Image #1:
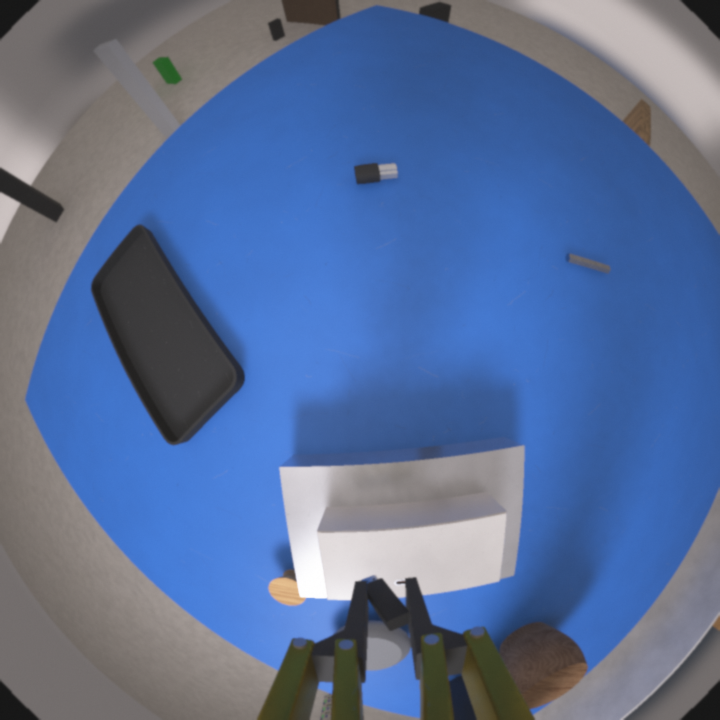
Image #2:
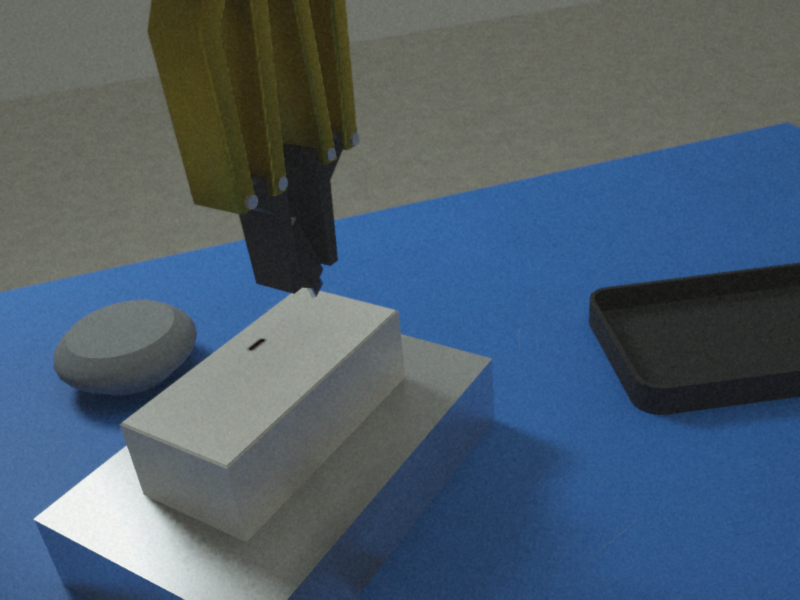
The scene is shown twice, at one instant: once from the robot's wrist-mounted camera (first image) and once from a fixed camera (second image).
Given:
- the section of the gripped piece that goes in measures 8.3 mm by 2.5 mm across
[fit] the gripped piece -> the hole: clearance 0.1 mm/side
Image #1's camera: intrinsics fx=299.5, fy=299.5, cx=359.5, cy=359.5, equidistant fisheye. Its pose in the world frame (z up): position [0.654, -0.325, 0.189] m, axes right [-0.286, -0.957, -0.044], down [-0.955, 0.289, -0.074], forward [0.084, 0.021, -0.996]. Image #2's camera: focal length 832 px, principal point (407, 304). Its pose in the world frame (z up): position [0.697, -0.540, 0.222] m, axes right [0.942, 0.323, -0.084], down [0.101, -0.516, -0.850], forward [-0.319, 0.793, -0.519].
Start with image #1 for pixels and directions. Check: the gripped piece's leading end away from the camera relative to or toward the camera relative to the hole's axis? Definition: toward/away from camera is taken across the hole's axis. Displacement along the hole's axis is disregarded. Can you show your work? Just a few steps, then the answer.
Image #1: leading end at (368, 578), hole at (403, 582)
Image #2: leading end at (317, 289), hole at (256, 344)
Let g be the gap along the axis, d the offset away from image #1's camera, and s the offset to the right in image #1
s ≈ -18.1 mm
In image #1 it looks -4.2 mm out along the axis: 0.63 g + 0.78 d + 0.06 s = -4.2
In image #2 it looks 26.8 mm across the axis (right is positive): -0.69 d - 0.73 s = 26.8
Solving: g = 19.4 mm, d = -19.7 mm
So: Toward
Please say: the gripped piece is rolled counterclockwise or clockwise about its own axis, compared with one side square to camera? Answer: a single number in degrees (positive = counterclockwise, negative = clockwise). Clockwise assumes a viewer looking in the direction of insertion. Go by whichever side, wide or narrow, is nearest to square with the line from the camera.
-13
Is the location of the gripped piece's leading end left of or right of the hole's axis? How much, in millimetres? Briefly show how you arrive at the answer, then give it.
Leading end at (368, 578), hole at (403, 582)
Gap along the axis ≈ 19.7 mm
Pushed straight in, it lands at (368, 557)
Its miss has a component of 33.0 px left
Scale that way ≈ 1.83 px/mm
Offset = 33.0 / 1.83 = 18.0 mm
So: 18.0 mm left
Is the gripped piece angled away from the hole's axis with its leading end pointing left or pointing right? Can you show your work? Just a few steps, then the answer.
Leading end at (368, 578)
30 mm back along its center line: (394, 614)
If it were straight, that would be at (366, 619)
The difference has a component of 27.8 px right
At about 2.51 px/mm, that's 27.8 / 2.51 = 11.1 mm
Its back end leans asin(11.1 / 30) = 22° that way, so its leading end points left
So: Left
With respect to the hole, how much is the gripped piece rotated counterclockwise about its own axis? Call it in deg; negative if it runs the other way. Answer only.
8
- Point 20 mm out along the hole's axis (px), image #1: (406, 604)
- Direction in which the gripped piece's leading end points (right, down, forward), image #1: [-0.33, 0.10, 0.94]
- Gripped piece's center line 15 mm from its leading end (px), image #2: (303, 264)
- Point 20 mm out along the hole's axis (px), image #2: (247, 301)
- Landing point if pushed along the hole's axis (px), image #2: (324, 332)
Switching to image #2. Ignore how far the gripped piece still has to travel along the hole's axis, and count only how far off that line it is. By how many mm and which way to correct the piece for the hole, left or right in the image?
26.8 mm left
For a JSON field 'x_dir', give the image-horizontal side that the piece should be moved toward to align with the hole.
left
